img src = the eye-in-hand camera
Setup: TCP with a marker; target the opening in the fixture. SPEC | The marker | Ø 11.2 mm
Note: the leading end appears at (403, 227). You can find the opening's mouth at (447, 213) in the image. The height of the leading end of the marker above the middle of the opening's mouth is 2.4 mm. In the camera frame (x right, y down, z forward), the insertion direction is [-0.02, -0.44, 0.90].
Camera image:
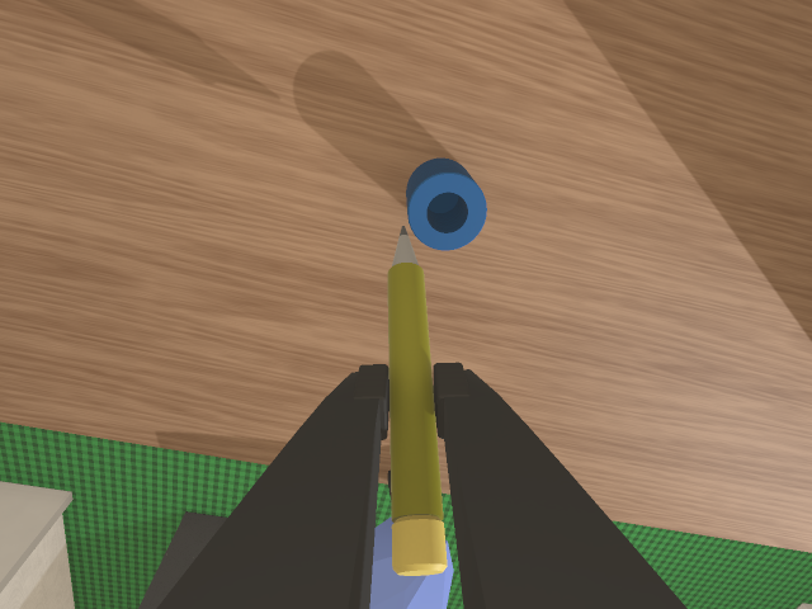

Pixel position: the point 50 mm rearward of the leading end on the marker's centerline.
(409, 359)
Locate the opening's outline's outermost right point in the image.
(467, 208)
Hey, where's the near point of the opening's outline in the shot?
(443, 192)
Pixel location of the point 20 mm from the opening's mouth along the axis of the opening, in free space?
(454, 231)
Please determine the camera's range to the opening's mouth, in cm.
15.4 cm
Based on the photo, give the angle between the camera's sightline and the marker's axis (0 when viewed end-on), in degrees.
44°
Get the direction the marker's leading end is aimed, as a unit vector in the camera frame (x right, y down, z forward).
[-0.04, -0.80, 0.59]
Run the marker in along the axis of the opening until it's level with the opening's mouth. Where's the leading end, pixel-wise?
(403, 224)
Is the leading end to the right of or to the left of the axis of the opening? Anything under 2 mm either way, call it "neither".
Left
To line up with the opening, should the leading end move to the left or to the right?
Right
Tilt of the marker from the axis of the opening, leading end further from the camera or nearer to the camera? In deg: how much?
Nearer, 27°
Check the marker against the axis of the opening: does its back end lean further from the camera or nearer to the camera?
Further
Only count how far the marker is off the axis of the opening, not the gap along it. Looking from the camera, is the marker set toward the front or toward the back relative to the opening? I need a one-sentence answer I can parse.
It is set toward the back.
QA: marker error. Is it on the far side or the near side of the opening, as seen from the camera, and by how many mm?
Far side, 0.8 mm
